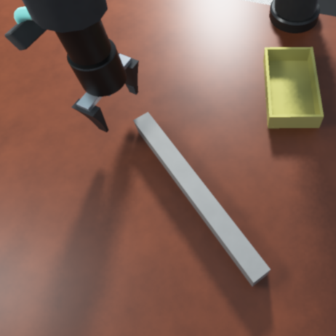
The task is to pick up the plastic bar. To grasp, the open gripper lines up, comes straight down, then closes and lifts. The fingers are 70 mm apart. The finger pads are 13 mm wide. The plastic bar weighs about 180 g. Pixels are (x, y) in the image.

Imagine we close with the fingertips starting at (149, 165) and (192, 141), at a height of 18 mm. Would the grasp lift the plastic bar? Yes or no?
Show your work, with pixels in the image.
Way in: clear.
The fingers overlap it by 12 mm from their tips.
Width at the pads: 24 mm
Once gripped, the pads press on it head-on.
Weight: about 180 g
Center of mass: (195, 191), 67 mm horizontally from the middle of where it's gripped
The pads can hold that.
Answer: Yes
